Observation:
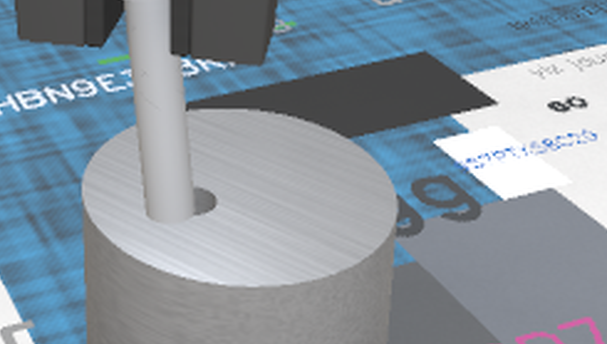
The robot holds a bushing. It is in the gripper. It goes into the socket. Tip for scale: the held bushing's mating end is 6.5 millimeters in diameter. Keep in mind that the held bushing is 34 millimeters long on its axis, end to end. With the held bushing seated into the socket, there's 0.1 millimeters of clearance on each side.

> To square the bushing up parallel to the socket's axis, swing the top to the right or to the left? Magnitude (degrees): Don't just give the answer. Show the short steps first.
Tip at (170,210)
20 mm back along its center line: (157,74)
If it were straight, that would be at (170,79)
The difference has a component of 13.6 px to the left
At about 7.9 px/mm, that's 13.6 / 7.9 = 1.7 mm
Its top leans asin(1.7 / 20) = 5° that way, so its tip points to the right
So: Right, 5°

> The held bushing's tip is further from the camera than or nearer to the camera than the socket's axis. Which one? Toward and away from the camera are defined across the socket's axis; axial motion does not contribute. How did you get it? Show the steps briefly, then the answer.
Tip at (170,210), socket at (192,200)
Gap along the axis ≈ 3.4 mm
Pushed straight in, it lands at (170,232)
Its miss has a component of 32.4 px nearer to the camera
Scale that way ≈ 4.33 px/mm
Offset = 32.4 / 4.33 = 7.5 mm
So: Nearer

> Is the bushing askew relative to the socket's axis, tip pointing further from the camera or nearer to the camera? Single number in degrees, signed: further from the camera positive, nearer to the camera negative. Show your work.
Tip at (170,210)
20 mm back along its center line: (157,74)
If it were straight, that would be at (170,79)
The difference has a component of 5.3 px further from the camera
At about 3.84 px/mm, that's 5.3 / 3.84 = 1.4 mm
Its top leans asin(1.4 / 20) = 4° that way, so its tip points nearer to the camera
So: -4

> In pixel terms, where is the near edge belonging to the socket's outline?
(192,215)

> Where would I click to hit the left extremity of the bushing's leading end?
(145,211)

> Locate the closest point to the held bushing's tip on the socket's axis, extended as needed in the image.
(192,179)
